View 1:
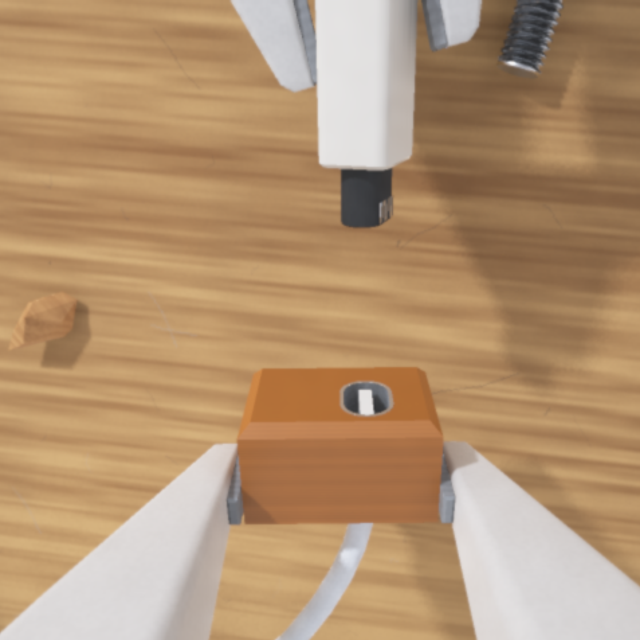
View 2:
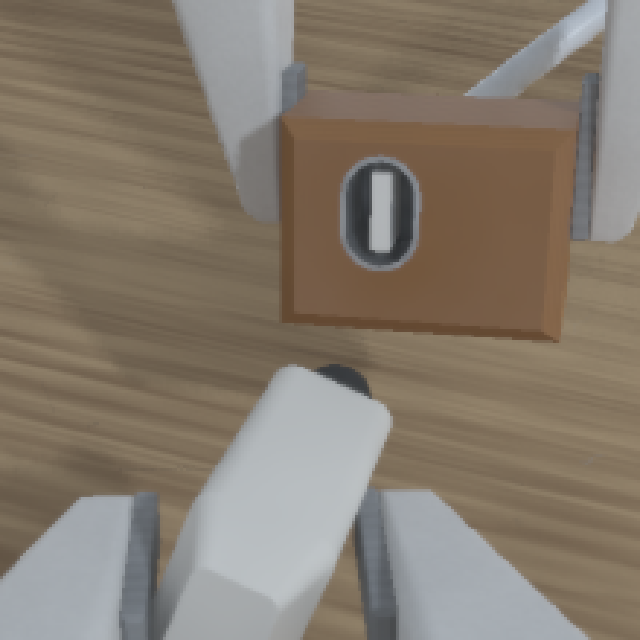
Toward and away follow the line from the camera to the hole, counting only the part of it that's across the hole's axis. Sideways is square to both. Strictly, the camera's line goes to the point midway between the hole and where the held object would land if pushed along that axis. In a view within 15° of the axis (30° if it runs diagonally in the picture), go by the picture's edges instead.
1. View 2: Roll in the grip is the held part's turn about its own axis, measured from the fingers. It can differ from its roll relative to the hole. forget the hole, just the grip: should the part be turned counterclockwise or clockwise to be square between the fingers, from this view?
counterclockwise
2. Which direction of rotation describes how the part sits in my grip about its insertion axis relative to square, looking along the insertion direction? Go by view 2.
Clockwise
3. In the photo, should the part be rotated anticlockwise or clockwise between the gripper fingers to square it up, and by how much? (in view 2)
It should be rotated 22° anticlockwise between the fingers.
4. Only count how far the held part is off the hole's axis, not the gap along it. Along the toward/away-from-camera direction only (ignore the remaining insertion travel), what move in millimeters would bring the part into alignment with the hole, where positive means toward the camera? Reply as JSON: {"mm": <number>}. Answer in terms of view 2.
{"mm": 13}
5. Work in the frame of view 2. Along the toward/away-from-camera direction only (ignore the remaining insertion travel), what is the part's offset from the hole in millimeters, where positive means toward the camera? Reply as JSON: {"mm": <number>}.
{"mm": -13}
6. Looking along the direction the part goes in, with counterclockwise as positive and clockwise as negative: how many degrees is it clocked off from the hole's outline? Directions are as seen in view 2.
-21°
